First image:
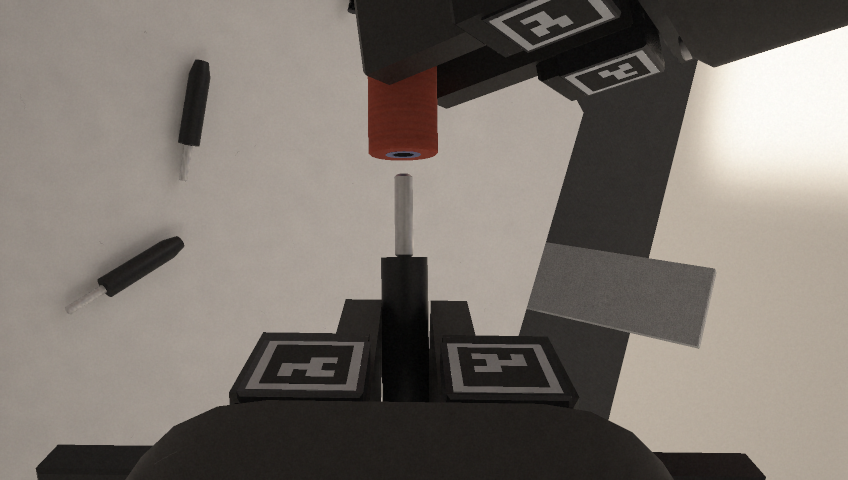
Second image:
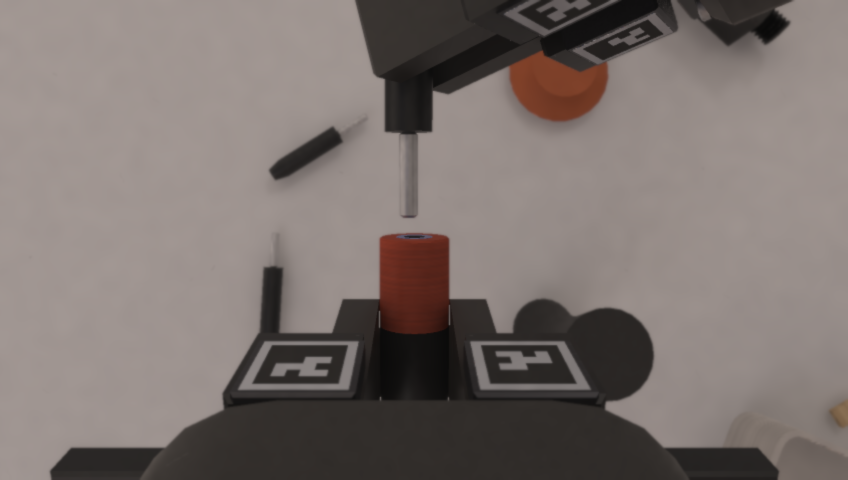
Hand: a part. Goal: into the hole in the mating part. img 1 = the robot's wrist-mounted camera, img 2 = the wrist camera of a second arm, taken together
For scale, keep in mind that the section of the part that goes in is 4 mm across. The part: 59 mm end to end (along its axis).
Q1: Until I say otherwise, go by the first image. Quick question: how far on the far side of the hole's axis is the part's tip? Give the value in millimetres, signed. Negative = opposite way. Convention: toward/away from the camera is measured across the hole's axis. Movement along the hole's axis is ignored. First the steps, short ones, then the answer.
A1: The first image: tip at (403, 174), hole at (403, 154)
The second image: tip at (408, 217), hole at (414, 236)
Let g be the gap along the axis, d the offset away from the first image's camera, and s the offset to the right in the first image
s ≈ 0.0 mm
In the first image it looks 4.3 mm out along the axis: 0.98 g + 0.19 d = 4.3
In the second image it looks -1.2 mm across the axis (right is positive): -0.82 d - 0.57 s = -1.2
Solving: g = 4.1 mm, d = 1.5 mm
Answer: 1.5
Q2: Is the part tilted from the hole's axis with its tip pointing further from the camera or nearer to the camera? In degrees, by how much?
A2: 0°
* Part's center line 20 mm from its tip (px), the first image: (404, 266)
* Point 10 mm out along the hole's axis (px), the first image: (403, 200)
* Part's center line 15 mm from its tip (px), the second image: (408, 146)
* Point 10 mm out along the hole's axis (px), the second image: (414, 189)
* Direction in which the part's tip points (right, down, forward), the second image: [0.00, 0.99, 0.12]
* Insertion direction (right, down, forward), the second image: [0.00, 0.99, 0.12]
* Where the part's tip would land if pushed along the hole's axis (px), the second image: (408, 236)
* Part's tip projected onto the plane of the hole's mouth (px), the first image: (403, 156)
